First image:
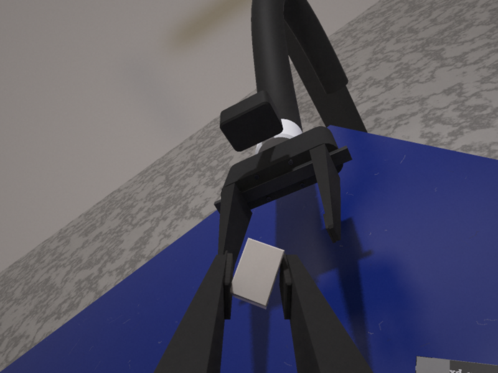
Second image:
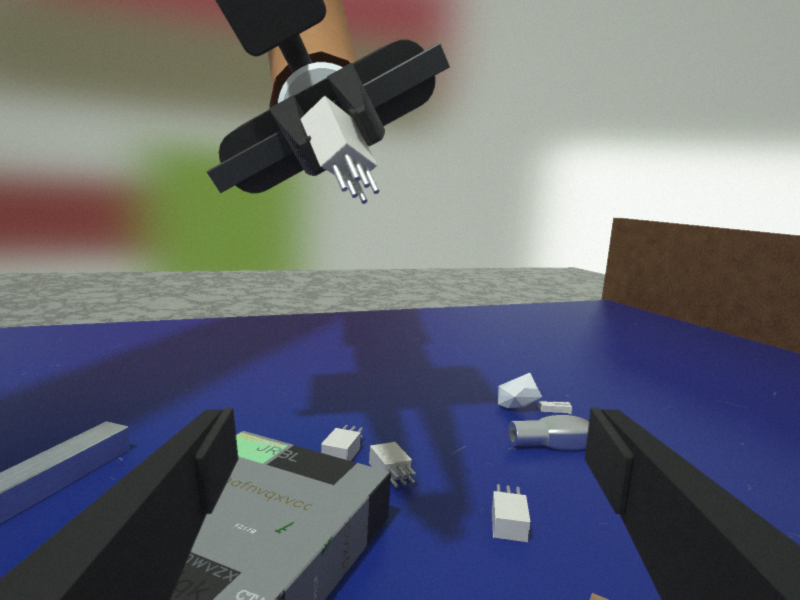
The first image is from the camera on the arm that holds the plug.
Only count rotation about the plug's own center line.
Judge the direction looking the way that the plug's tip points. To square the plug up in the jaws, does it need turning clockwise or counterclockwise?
counterclockwise
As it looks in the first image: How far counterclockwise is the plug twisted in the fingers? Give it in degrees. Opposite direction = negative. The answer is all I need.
-20
